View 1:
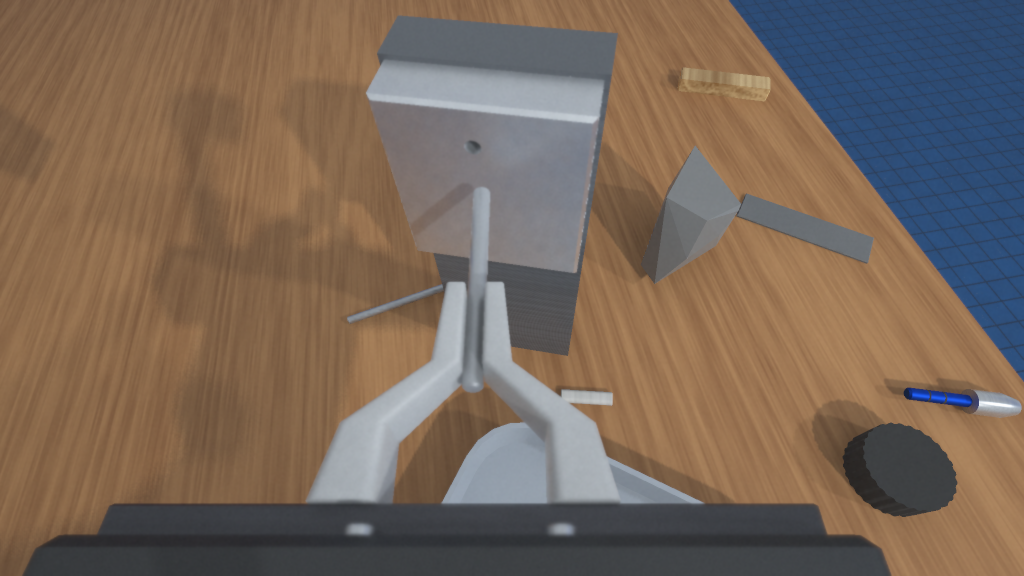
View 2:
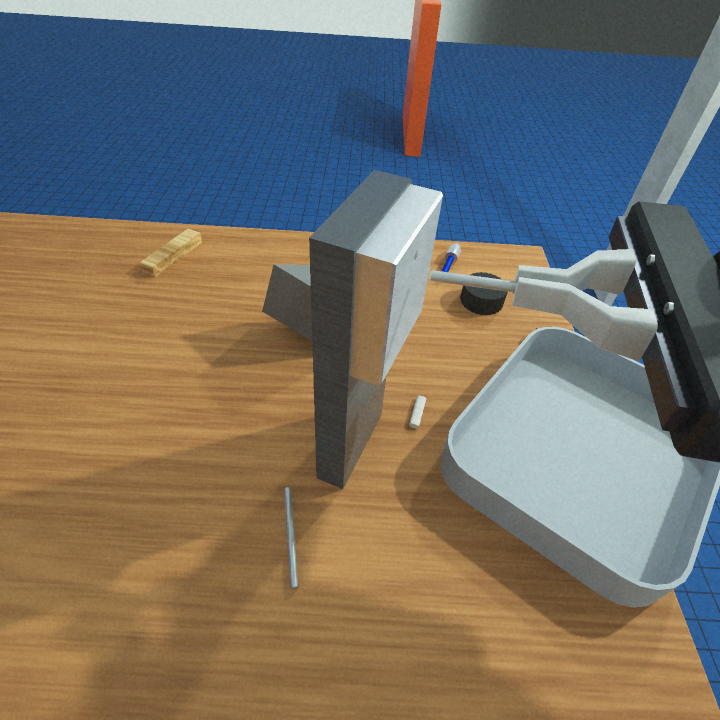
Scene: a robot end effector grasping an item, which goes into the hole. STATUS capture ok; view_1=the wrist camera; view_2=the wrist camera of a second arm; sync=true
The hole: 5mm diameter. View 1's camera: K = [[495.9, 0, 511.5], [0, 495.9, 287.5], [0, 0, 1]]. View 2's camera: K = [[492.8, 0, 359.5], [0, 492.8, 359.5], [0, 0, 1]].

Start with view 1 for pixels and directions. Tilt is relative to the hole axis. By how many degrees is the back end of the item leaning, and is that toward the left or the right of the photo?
10°, toward the right.
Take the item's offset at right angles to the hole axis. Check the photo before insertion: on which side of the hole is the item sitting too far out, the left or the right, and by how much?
The right, 6.3 mm
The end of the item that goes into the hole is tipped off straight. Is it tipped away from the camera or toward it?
away
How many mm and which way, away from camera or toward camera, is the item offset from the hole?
8.5 mm away from the camera.
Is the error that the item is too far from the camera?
Yes
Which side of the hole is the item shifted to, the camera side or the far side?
The far side, 8.5 mm.
